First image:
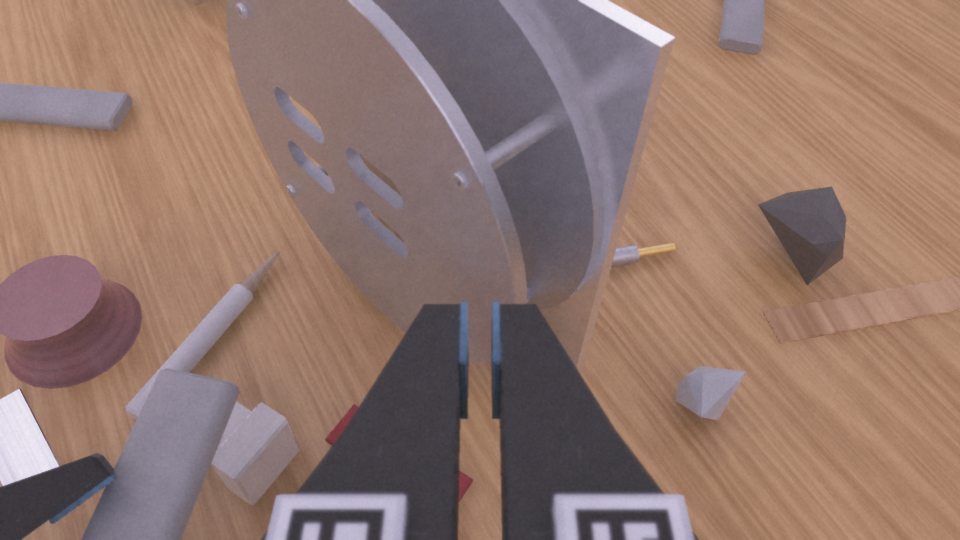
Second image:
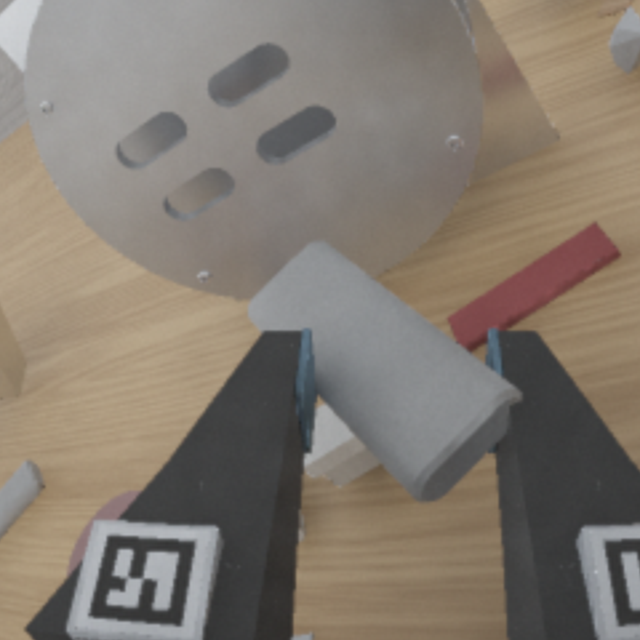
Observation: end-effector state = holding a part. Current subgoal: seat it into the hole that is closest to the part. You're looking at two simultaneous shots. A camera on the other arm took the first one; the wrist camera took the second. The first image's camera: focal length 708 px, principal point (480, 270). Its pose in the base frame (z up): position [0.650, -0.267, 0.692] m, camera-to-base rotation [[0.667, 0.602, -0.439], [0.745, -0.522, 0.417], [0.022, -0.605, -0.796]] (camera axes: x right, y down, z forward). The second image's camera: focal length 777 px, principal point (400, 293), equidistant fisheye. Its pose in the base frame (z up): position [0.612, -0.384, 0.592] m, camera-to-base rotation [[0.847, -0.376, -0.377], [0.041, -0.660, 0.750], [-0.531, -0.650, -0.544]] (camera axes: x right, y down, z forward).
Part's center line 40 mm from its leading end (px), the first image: (137, 525)
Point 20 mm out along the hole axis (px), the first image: (330, 262)
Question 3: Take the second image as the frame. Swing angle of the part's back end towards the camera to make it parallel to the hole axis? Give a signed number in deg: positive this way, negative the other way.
-21
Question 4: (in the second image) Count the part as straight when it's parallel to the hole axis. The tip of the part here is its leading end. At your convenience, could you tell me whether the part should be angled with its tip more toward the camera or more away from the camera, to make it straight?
Toward
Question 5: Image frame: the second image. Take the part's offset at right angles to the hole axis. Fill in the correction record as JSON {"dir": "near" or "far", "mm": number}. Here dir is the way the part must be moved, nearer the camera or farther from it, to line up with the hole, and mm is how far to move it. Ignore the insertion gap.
{"dir": "far", "mm": 4.6}
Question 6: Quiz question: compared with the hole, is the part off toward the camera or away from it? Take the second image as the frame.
Toward it
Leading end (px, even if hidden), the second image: (288, 281)
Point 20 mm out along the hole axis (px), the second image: (286, 171)
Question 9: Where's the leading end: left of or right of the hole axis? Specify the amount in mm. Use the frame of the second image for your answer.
Right, 6.3 mm
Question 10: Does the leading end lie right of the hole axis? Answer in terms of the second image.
Yes
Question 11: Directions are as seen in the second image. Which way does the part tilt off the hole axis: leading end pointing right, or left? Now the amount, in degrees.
Left, 29 degrees
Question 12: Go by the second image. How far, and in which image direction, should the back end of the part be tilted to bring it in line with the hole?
29° to the left
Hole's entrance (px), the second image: (295, 135)
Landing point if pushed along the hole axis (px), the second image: (319, 127)
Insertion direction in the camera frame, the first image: [0.72, -0.54, 0.43]
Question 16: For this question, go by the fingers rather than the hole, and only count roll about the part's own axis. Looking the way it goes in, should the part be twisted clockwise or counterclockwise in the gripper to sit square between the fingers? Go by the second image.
It should be twisted clockwise in the gripper.
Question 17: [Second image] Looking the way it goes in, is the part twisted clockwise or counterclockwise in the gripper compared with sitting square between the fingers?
It's twisted counterclockwise in the gripper.
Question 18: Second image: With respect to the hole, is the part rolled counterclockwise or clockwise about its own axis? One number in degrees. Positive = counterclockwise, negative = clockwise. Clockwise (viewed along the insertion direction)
-2
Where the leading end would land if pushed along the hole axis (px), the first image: (396, 245)
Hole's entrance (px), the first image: (380, 228)
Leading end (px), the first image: (201, 378)
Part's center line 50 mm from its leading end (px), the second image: (415, 398)
